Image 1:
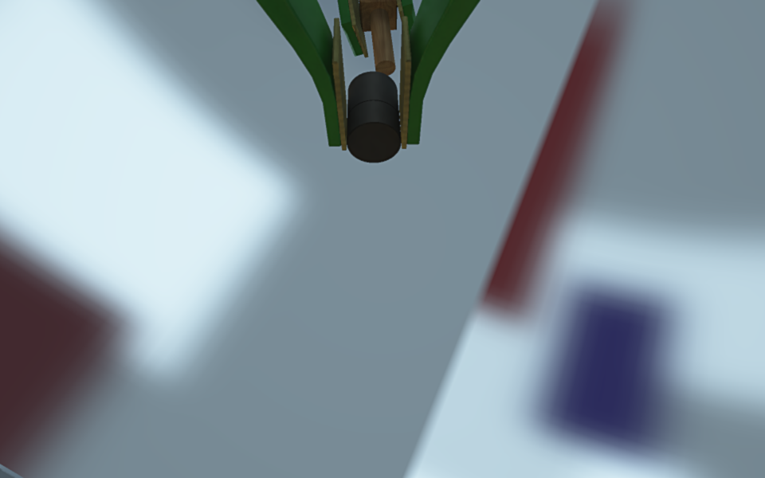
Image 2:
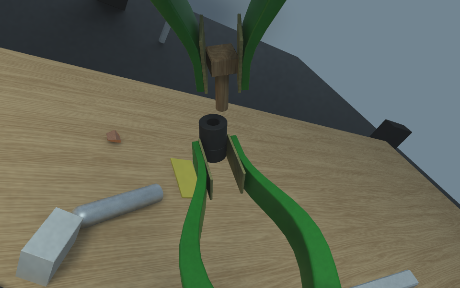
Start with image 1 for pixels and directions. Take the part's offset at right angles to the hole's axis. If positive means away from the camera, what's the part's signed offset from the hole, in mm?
-2 mm

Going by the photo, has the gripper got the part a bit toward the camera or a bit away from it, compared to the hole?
A bit toward the camera, 2 mm.

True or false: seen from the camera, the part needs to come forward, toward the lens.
False

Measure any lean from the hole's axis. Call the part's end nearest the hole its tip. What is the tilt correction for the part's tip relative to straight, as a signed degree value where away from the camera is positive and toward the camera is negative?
-10°

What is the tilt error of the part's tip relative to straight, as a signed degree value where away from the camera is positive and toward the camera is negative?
+10°

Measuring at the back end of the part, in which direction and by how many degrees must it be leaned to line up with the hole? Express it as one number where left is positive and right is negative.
-3°

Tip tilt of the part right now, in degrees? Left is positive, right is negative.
-3°

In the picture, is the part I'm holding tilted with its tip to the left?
No

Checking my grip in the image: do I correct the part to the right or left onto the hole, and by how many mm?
Left, 4 mm

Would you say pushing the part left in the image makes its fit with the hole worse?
No
